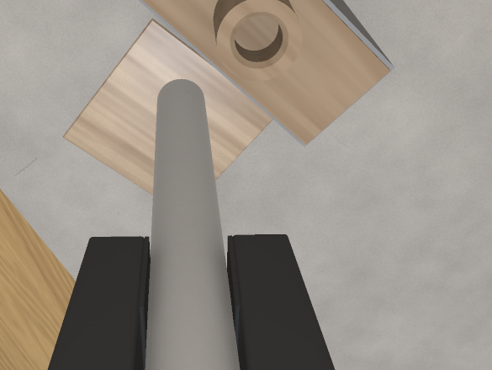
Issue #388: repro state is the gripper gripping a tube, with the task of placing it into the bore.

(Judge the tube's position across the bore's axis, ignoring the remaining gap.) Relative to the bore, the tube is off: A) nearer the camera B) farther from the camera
B

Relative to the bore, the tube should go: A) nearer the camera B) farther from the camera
A

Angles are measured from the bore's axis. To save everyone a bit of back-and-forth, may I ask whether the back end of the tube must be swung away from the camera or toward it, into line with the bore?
Away

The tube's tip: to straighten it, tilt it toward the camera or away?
Toward, by 2°.

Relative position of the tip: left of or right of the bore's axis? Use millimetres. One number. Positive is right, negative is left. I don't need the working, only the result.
-22.2

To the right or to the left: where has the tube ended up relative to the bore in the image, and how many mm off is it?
To the left, 22.2 mm

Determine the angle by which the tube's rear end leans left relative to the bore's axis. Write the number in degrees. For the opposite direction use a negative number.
-1

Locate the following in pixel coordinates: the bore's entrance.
[259, 40]

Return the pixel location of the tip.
[180, 101]

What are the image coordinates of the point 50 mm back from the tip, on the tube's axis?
[185, 202]

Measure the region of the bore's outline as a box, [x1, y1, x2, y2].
[235, 16, 283, 63]

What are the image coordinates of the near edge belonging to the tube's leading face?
[176, 79]

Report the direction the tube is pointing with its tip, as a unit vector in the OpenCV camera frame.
[-0.02, -0.51, 0.86]

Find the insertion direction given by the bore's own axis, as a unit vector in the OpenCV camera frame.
[0.00, -0.55, 0.84]

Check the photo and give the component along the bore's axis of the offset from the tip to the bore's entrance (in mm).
12.4 mm

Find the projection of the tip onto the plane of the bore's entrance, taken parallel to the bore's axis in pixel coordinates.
[181, 82]

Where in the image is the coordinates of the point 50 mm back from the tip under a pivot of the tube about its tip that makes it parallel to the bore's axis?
[180, 212]

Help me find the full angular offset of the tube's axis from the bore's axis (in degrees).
3°
